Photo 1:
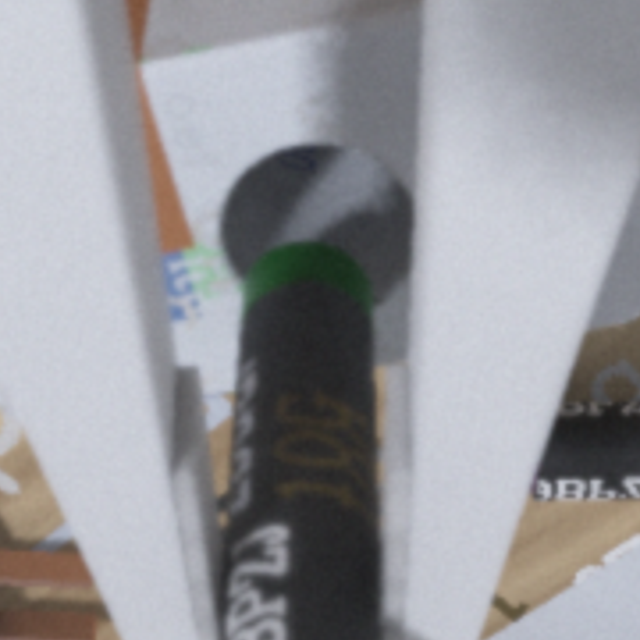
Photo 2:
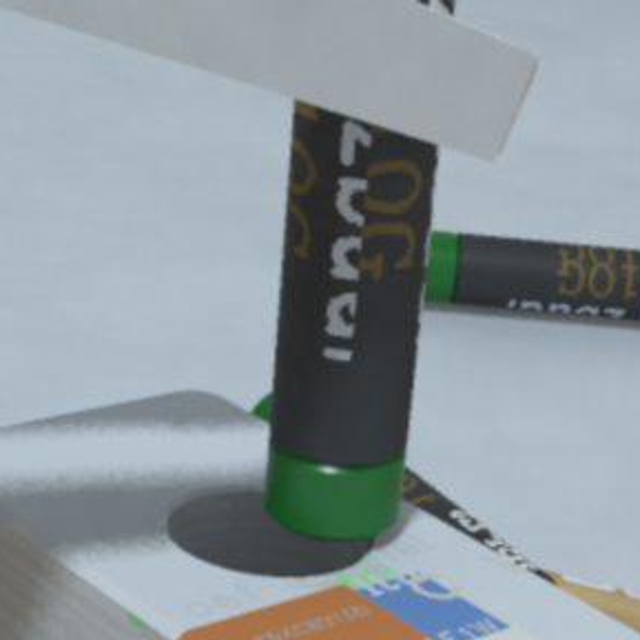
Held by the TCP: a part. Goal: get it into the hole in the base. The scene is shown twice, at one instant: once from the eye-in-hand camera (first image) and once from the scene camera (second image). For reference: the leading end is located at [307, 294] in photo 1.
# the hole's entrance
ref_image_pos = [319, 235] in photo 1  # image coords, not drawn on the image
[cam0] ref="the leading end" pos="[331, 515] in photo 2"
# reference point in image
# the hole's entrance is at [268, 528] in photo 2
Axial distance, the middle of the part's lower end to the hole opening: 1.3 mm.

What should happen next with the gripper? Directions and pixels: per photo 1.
Swing the part's tail end 2° to the far side, pivoting on its leading end. Shift the part 6.5 mm to the near side. Then slide it straight in.
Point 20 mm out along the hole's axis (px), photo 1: [319, 344]
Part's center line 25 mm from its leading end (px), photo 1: [304, 429]
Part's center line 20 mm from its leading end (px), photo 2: [347, 334]
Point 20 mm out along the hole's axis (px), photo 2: [288, 346]
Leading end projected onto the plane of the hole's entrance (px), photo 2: [329, 526]
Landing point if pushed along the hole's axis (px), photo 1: [307, 287]
